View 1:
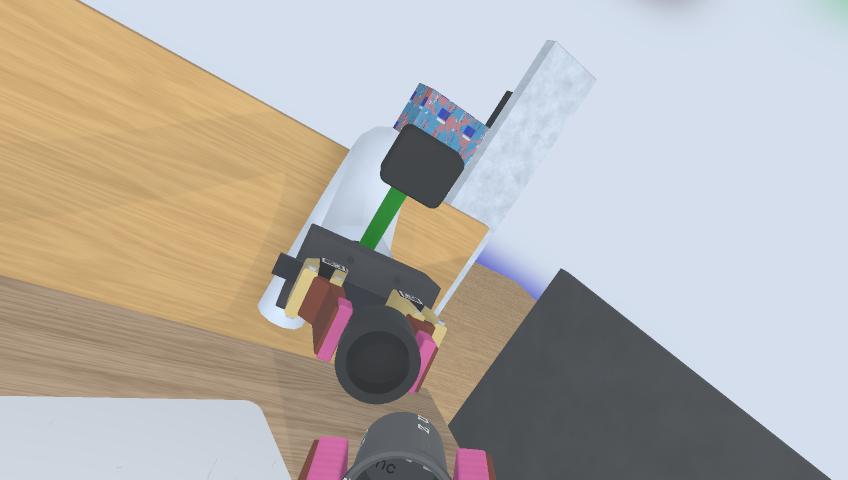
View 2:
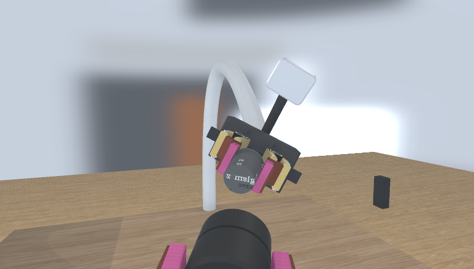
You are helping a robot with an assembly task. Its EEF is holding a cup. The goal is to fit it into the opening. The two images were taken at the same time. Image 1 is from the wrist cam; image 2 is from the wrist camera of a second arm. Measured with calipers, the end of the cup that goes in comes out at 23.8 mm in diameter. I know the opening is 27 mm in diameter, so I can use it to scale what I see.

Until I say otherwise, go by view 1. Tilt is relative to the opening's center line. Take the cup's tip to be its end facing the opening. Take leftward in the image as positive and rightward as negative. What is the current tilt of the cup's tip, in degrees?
-5.3°
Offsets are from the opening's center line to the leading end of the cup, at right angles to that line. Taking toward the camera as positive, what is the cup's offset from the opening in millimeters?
-4.0 mm
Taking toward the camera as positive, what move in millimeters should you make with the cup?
4.0 mm
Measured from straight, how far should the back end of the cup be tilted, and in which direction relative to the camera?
4.4°, away from the camera
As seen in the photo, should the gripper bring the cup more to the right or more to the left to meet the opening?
It should bring it more to the left.
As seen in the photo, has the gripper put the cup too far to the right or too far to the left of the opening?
It has put it too far to the right.
